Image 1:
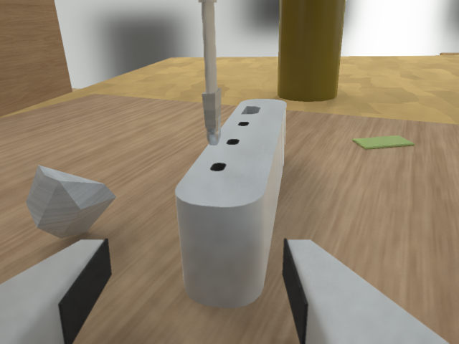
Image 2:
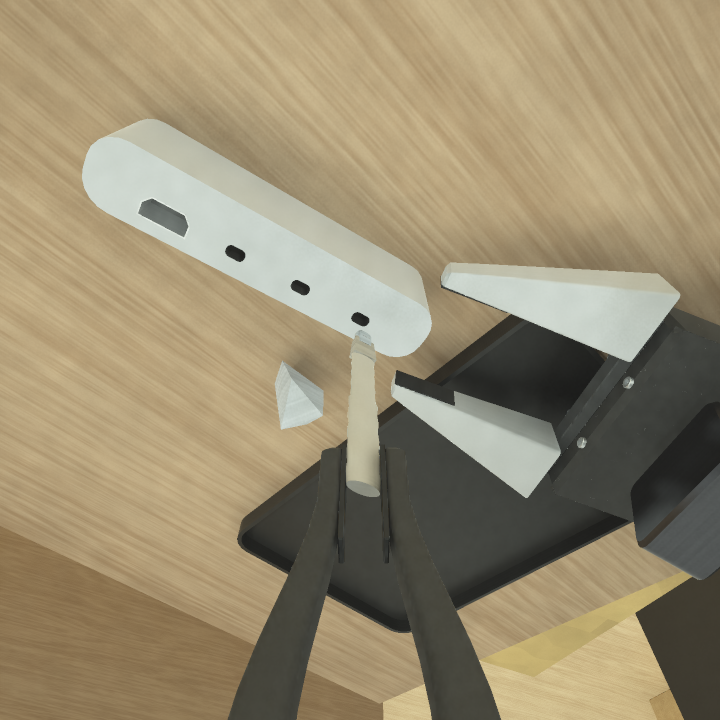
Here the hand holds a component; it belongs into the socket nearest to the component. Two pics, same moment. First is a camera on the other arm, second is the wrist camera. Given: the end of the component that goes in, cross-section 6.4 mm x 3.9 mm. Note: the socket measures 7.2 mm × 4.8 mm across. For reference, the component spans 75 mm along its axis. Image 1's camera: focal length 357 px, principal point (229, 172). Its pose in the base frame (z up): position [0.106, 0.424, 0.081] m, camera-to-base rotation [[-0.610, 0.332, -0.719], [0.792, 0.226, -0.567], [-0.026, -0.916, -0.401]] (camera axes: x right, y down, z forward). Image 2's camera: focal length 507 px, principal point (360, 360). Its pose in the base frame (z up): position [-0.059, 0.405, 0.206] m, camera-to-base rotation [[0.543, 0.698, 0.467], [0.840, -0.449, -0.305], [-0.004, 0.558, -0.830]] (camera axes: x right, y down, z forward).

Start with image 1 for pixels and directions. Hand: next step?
Move the component 1 mm right and 1 mm away from the camera. Then guide it straight in.
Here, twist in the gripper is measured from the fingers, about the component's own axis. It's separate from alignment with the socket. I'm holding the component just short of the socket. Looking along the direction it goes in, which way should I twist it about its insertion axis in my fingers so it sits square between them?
Counterclockwise
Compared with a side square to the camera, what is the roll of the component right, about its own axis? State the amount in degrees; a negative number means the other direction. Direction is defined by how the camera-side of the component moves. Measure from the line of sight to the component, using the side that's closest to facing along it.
-14
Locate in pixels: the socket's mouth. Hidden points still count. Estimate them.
(218, 166)
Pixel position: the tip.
(214, 143)
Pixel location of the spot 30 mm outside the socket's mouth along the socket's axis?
(214, 74)
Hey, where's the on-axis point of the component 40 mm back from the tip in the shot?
(207, 5)
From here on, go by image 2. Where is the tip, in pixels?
(362, 334)
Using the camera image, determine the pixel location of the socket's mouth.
(360, 319)
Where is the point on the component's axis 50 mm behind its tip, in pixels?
(363, 422)
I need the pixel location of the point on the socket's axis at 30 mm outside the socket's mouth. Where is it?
(360, 363)
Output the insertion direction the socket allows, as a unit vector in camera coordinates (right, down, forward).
[0.00, -0.56, 0.83]
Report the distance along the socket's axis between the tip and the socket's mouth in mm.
9 mm
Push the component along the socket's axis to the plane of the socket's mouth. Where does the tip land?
(362, 322)
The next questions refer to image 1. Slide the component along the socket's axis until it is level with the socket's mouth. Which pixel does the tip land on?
(215, 168)
